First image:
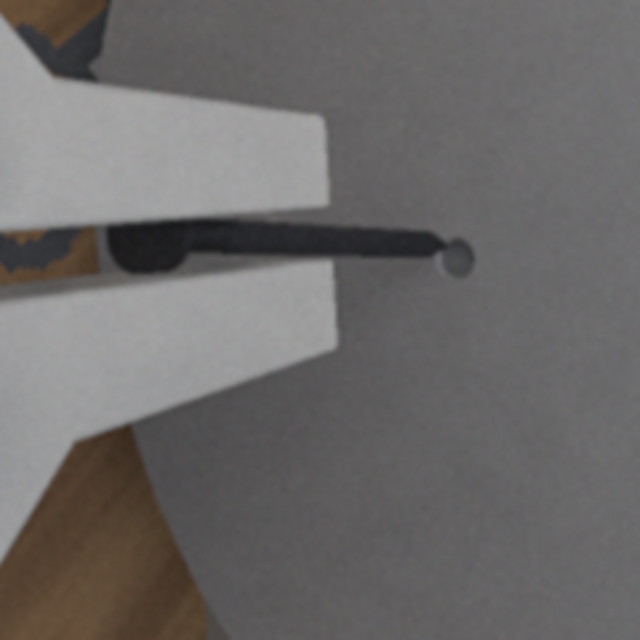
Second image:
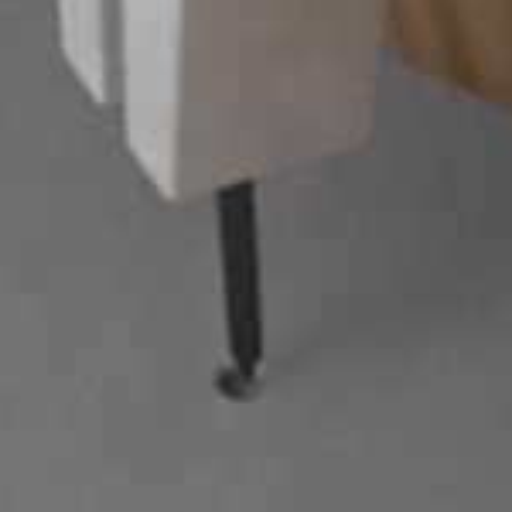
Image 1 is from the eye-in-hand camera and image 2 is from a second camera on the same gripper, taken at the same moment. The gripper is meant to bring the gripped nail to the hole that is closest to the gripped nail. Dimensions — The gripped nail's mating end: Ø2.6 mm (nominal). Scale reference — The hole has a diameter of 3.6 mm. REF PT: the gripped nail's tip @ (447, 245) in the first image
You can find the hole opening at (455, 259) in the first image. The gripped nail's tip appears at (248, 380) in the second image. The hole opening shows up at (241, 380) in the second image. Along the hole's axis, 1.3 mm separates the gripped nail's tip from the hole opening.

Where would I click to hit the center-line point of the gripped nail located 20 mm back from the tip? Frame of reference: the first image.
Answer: (324, 240)

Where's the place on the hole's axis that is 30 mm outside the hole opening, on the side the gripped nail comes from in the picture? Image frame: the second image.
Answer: (244, 63)

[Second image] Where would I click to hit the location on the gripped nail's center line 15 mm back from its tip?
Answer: (239, 251)

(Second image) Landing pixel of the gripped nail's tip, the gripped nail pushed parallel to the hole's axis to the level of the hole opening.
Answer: (248, 393)

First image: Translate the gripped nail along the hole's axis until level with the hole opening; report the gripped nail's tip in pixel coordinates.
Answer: (455, 244)

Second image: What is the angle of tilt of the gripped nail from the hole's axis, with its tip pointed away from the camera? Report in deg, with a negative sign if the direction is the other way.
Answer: 8

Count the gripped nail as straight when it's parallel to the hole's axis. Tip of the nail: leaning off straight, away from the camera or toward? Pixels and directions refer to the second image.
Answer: Away

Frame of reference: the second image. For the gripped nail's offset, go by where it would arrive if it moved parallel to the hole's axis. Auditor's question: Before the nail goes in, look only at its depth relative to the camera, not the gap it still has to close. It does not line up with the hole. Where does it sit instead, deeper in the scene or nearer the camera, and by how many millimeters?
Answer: Nearer the camera, 1.3 mm

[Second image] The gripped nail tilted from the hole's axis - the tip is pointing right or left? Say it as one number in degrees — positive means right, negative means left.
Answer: 3

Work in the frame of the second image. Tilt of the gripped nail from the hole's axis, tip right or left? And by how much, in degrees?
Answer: 3° right

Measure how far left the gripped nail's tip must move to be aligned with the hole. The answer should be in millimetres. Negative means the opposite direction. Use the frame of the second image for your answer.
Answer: 0.5

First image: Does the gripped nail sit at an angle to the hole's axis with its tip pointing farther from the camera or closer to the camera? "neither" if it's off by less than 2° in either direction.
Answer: farther

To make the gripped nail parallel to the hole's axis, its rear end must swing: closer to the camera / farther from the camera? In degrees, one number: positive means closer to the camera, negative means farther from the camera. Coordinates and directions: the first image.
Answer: -7

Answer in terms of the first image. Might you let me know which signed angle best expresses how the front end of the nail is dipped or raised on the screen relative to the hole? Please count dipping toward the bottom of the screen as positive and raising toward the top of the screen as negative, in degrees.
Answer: +5°
